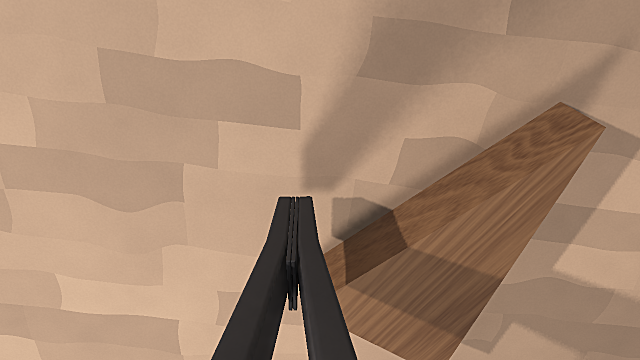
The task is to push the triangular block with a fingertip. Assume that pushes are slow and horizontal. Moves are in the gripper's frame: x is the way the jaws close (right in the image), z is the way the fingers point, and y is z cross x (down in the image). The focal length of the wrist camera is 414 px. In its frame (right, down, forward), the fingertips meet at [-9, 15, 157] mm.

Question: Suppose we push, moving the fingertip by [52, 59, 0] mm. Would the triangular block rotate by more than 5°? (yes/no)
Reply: yes

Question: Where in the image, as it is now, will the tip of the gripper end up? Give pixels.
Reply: [417, 327]
